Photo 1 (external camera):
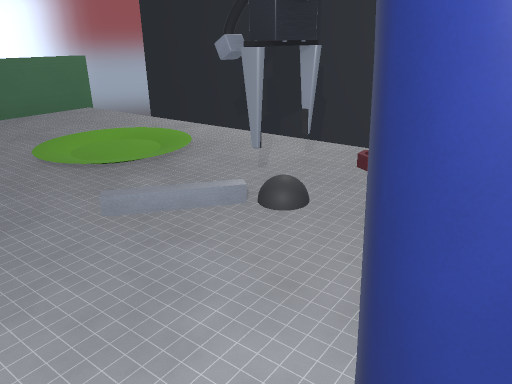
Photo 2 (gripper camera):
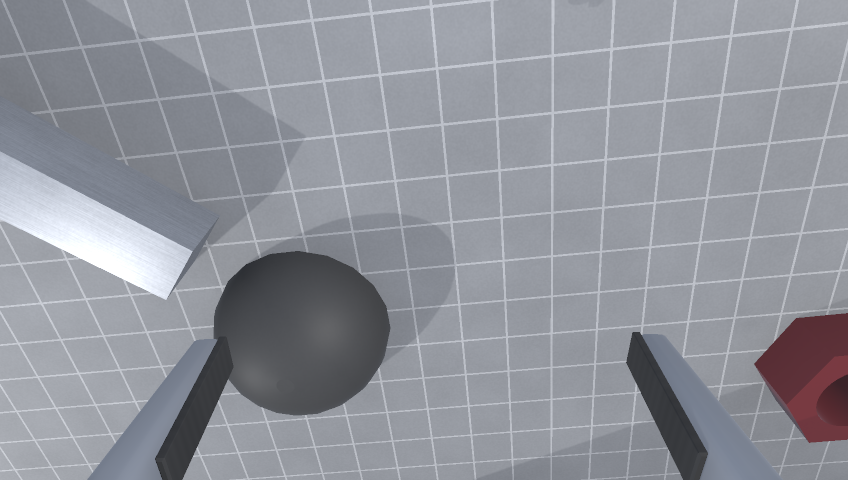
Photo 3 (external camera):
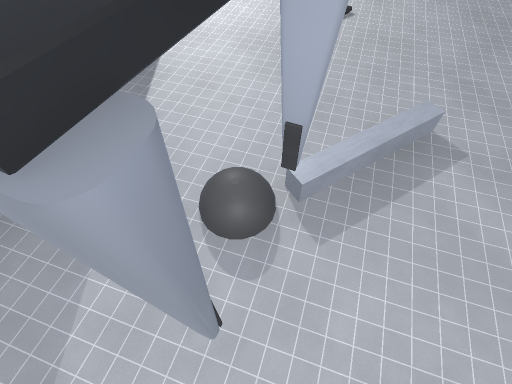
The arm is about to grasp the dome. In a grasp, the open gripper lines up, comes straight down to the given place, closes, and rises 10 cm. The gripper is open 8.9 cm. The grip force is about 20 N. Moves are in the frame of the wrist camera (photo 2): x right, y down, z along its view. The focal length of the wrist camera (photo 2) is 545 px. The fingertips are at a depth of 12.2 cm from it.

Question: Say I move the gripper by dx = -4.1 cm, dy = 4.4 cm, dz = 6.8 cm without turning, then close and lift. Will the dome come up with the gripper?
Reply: No.

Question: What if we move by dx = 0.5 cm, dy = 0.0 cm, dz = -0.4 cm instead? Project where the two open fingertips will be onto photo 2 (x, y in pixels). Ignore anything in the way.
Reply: (248, 354) and (658, 350)

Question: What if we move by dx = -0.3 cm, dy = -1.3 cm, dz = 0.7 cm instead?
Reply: (229, 290) and (606, 286)

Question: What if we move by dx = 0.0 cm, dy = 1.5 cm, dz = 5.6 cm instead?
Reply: (291, 361) and (564, 358)

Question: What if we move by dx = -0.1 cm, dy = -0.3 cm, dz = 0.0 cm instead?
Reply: (225, 339) and (623, 334)
